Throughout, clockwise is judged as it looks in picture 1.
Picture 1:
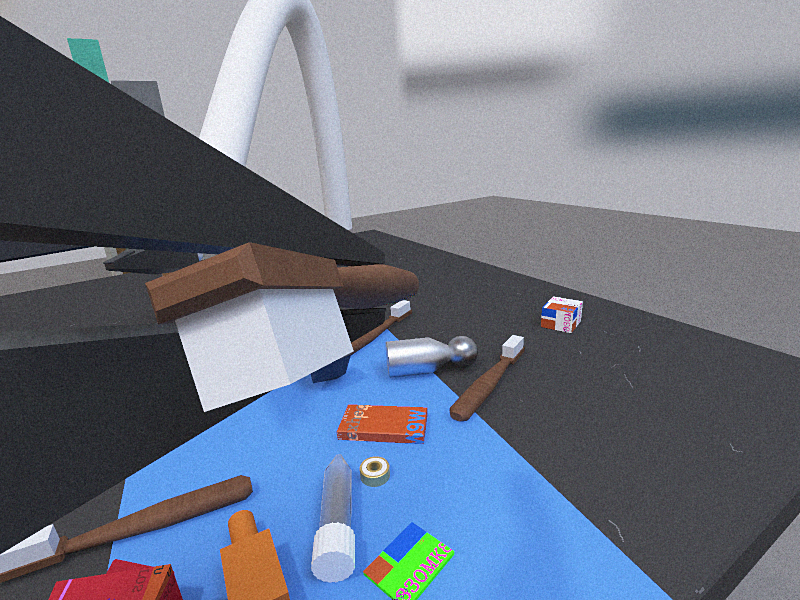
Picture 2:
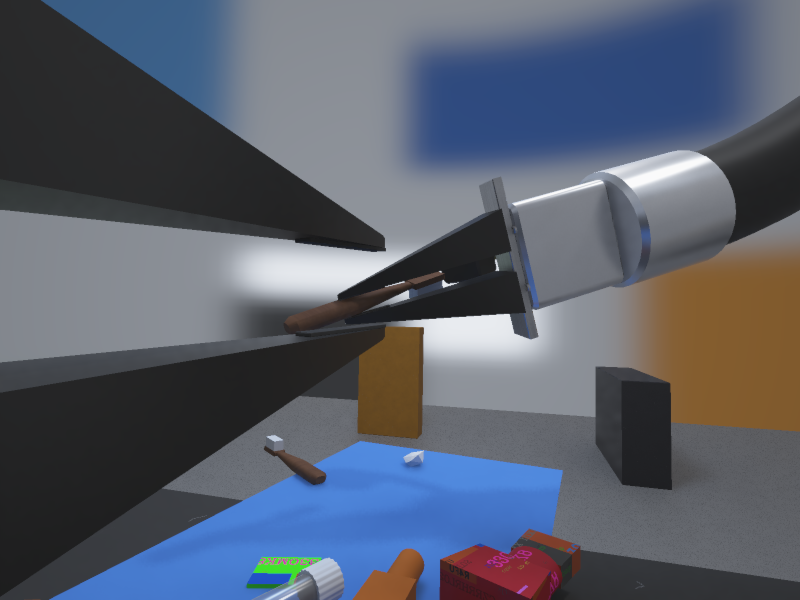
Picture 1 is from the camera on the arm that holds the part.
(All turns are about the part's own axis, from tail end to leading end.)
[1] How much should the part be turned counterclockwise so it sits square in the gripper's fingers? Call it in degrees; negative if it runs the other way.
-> -19
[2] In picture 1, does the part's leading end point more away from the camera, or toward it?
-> Away
